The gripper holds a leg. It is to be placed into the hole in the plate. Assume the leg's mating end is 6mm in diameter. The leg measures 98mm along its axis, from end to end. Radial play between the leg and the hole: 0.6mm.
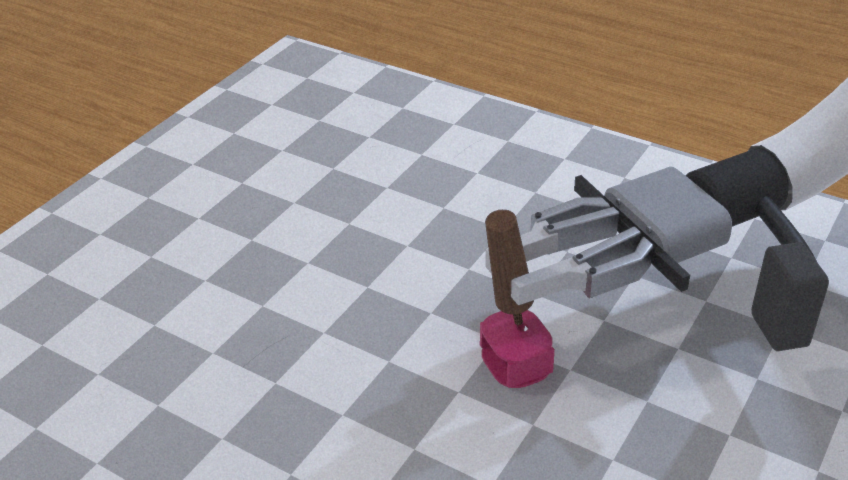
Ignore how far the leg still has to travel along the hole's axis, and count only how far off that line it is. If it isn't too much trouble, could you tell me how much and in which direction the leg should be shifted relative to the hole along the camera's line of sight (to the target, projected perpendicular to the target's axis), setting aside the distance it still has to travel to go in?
3.1 mm toward the camera

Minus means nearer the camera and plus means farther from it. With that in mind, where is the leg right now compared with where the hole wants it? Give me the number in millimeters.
+3.1 mm

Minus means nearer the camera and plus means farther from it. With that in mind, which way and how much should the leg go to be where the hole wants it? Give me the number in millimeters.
-3.1 mm

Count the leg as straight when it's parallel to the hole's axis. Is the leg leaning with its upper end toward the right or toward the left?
Its upper end is leaning toward the left.

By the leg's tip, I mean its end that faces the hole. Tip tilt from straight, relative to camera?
7.2° away from the camera.

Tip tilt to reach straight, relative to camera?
7.2° toward the camera.

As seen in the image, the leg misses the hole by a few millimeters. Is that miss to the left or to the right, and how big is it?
To the left, 2.7 mm
